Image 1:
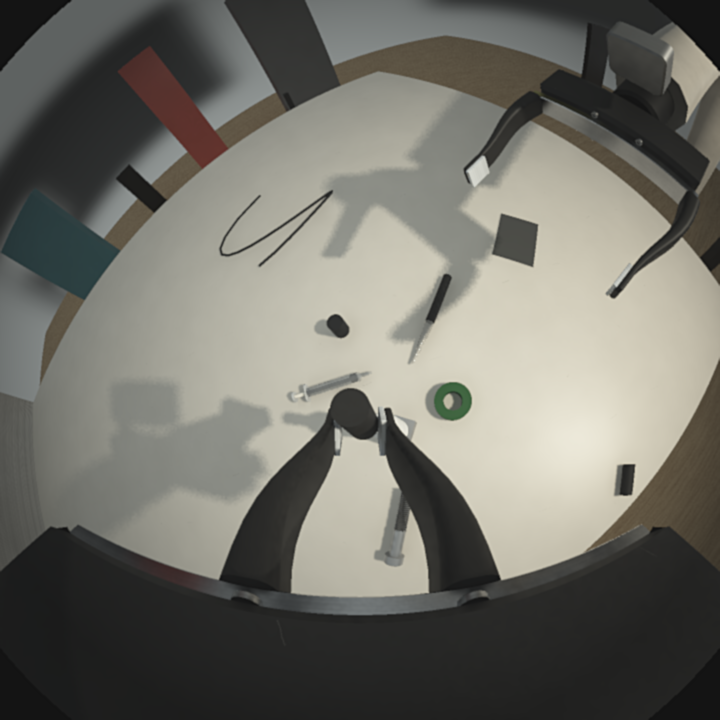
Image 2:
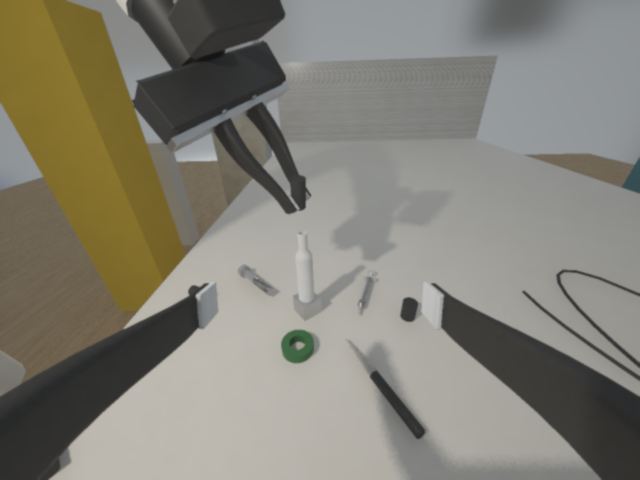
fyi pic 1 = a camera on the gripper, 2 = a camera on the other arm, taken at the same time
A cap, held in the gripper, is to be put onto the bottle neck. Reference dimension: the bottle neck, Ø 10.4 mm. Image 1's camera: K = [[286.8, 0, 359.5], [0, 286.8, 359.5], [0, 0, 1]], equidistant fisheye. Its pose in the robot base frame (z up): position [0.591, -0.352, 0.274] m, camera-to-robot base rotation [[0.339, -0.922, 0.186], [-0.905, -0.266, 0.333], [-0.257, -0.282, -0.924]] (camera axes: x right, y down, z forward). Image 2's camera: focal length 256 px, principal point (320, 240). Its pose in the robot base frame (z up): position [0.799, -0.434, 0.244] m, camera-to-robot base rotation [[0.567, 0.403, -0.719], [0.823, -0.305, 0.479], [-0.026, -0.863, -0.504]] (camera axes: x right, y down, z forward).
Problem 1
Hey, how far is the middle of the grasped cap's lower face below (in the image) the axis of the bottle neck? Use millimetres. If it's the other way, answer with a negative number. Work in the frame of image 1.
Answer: 2.5
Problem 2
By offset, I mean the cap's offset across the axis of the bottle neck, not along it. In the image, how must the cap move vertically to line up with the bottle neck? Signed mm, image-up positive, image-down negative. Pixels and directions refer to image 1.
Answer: +2.5 mm
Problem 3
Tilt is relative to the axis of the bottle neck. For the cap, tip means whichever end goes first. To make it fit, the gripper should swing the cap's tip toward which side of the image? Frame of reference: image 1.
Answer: Right
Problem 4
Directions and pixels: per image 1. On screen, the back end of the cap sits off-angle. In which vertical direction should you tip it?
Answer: Down
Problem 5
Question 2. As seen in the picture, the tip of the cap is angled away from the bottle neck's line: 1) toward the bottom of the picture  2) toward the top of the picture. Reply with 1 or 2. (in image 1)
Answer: 1
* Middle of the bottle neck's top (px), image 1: (375, 423)
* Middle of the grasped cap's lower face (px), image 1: (363, 424)
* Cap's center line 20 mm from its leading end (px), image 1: (355, 414)
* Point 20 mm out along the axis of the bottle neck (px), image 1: (367, 420)
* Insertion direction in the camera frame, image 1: [0.26, 0.28, 0.92]
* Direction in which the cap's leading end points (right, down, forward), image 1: [0.17, 0.41, 0.89]
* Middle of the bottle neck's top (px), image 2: (302, 232)
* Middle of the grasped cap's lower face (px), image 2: (298, 207)
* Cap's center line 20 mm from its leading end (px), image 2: (298, 189)
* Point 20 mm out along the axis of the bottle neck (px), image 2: (301, 215)
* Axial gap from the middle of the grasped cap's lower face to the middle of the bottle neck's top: 28.8 mm
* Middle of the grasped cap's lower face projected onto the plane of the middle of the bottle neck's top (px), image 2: (300, 232)
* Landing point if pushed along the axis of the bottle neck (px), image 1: (376, 427)
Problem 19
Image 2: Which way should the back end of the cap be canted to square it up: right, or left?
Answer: It should be canted left.
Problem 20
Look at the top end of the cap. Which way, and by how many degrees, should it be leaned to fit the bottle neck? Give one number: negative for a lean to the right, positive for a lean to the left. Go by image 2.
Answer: +3°
